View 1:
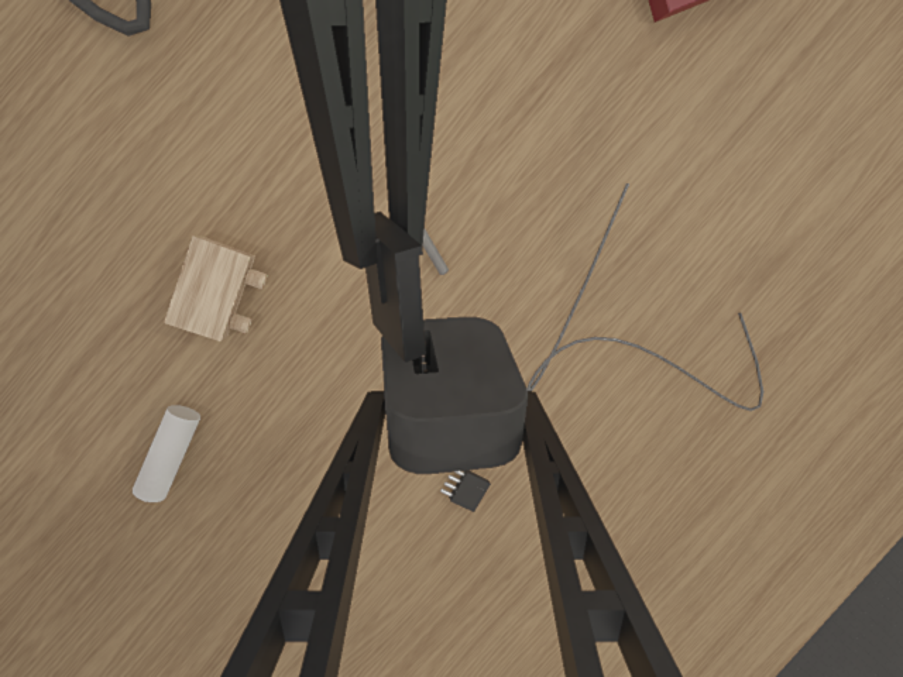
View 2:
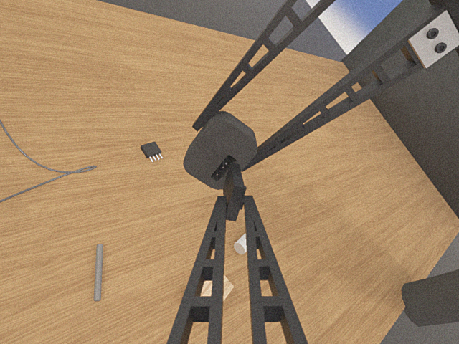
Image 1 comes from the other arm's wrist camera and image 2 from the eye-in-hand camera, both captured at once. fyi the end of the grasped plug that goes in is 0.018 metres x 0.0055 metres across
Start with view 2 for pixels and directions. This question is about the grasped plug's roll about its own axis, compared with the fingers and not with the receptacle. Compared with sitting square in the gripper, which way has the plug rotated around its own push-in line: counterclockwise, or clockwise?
It has rotated clockwise, by 15 degrees.
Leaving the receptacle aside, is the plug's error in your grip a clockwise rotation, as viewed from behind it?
Yes
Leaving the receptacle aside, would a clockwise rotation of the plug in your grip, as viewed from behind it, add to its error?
Yes
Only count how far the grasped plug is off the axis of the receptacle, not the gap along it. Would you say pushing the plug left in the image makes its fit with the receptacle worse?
No
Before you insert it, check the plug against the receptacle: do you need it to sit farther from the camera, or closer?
Closer
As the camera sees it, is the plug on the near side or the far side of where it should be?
the far side
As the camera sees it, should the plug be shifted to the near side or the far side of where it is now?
the near side
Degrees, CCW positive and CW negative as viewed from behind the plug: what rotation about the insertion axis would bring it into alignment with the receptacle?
-22°
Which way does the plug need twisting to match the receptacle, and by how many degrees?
Clockwise, 22°
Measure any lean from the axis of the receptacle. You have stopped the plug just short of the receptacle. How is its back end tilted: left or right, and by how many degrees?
Right, 4°
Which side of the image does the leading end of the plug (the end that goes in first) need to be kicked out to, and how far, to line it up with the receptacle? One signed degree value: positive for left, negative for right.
-4°
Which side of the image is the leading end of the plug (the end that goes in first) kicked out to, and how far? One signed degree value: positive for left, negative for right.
4°
